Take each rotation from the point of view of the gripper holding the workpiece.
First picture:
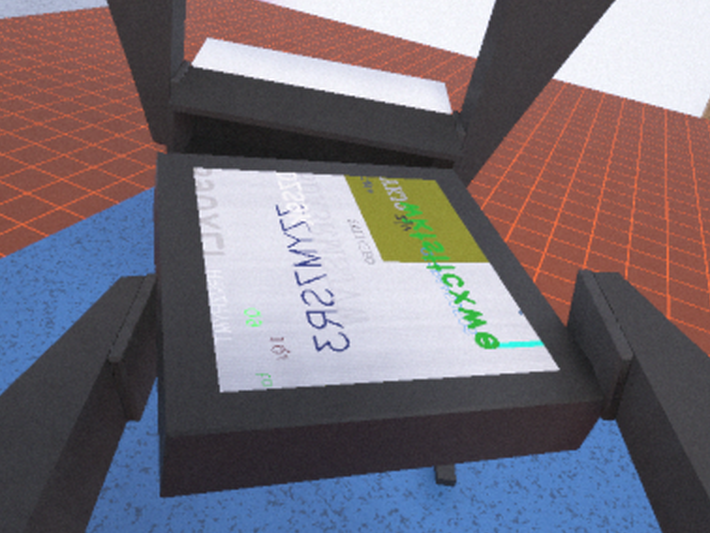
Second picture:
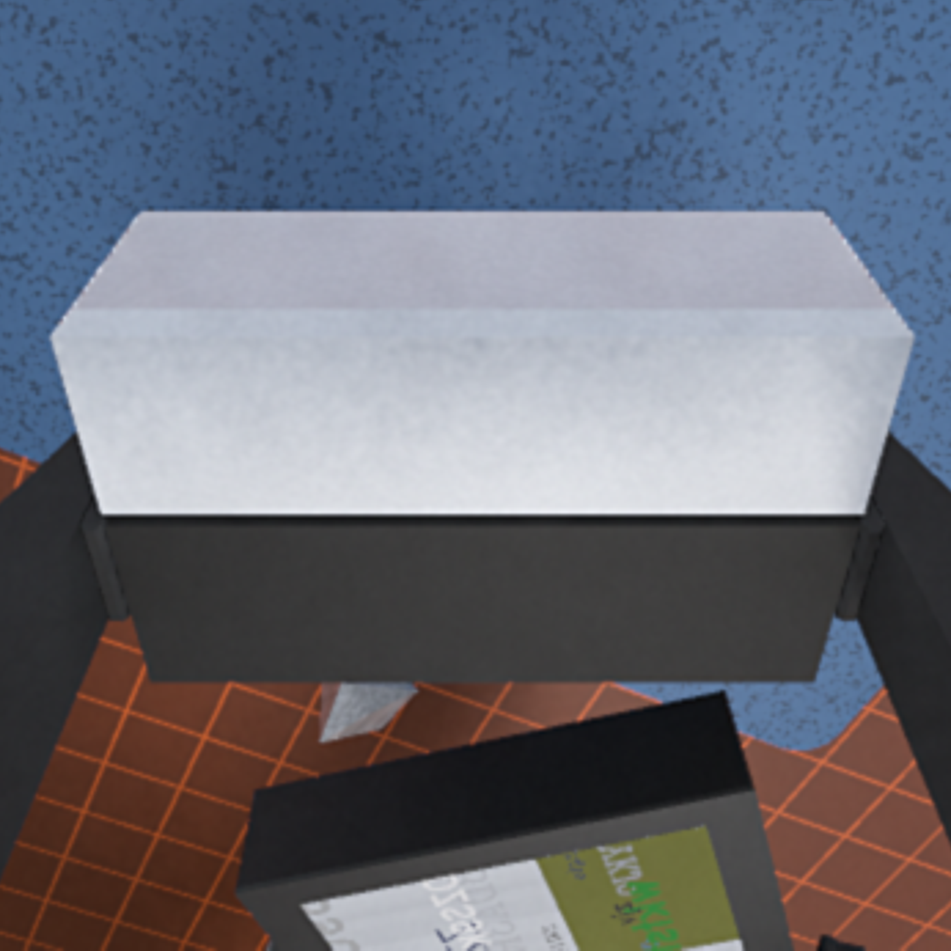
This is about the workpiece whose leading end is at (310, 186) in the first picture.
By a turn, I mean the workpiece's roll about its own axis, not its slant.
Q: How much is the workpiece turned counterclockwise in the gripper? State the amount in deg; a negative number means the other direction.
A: -15
